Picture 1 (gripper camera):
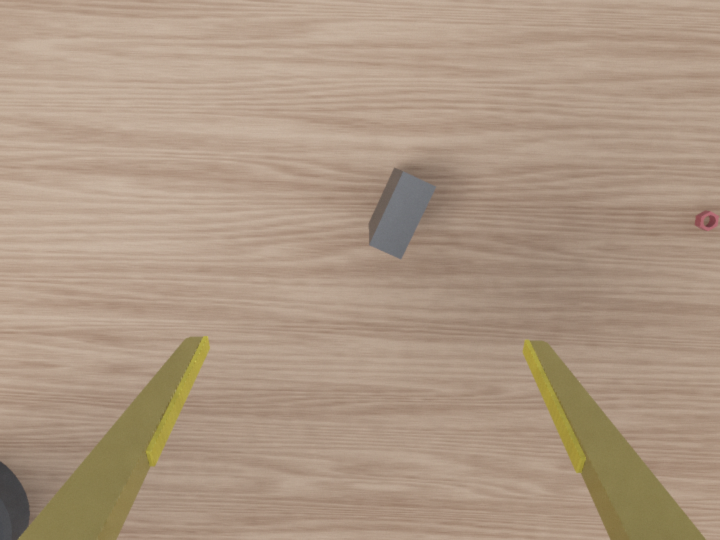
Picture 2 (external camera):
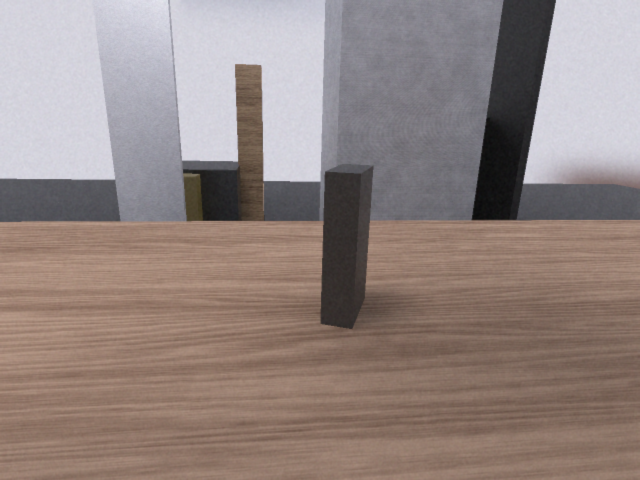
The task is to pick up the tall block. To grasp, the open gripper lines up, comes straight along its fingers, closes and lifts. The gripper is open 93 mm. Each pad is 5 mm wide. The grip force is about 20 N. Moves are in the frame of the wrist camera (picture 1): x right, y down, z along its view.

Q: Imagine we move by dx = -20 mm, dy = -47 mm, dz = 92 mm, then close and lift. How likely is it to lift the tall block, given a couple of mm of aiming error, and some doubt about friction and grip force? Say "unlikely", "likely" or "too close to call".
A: unlikely

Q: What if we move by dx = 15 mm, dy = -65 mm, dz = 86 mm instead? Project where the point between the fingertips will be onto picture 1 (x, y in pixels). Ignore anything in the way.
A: [395, 179]

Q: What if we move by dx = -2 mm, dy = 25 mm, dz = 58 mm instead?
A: [360, 382]

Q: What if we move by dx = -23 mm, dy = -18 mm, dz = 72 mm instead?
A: [312, 278]

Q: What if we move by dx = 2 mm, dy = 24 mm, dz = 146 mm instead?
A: [365, 347]

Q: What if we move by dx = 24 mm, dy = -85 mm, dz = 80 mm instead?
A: [415, 132]

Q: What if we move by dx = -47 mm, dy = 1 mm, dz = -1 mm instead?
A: [206, 348]

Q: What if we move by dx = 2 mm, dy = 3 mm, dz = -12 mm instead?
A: [372, 362]

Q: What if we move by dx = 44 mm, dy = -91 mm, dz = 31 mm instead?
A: [486, 77]
